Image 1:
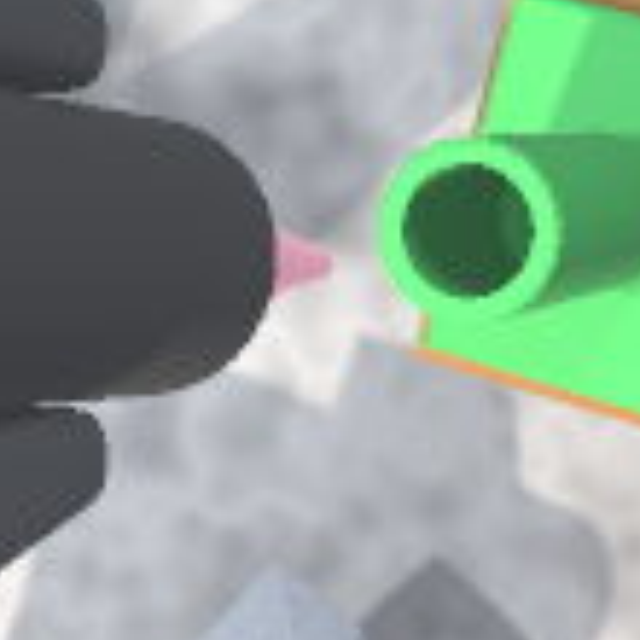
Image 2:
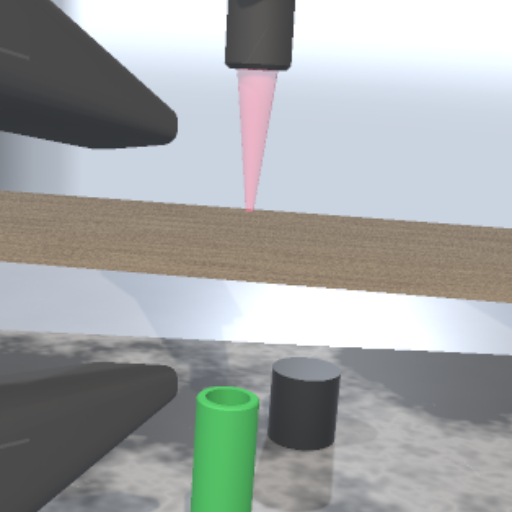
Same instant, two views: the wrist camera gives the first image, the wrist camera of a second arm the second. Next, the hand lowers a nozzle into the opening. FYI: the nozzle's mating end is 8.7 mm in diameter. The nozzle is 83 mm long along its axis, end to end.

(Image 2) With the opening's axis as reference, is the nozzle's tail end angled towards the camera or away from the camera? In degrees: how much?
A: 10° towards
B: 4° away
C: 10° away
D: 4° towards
B
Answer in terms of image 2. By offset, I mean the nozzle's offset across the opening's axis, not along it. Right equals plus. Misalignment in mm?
2 mm
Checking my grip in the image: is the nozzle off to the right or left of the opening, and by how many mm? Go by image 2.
Right, 2 mm
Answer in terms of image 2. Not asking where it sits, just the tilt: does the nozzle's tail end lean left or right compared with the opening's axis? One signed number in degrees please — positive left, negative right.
0
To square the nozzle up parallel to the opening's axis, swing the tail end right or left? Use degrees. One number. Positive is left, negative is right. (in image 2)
0
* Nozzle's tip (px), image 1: [319, 265]
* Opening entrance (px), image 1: [467, 230]
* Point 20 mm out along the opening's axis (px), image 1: [393, 242]
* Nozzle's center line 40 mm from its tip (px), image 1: [81, 253]
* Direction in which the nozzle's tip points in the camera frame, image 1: [0.33, 0.00, 0.94]
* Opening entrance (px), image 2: [228, 397]
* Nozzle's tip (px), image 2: [249, 211]
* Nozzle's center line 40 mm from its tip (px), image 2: [260, 21]
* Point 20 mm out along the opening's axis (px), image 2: [233, 313]
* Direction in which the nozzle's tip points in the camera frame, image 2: [-0.05, 0.98, 0.19]
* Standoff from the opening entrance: 43 mm
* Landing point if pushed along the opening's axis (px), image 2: [237, 396]
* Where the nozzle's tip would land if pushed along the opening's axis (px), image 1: [494, 236]
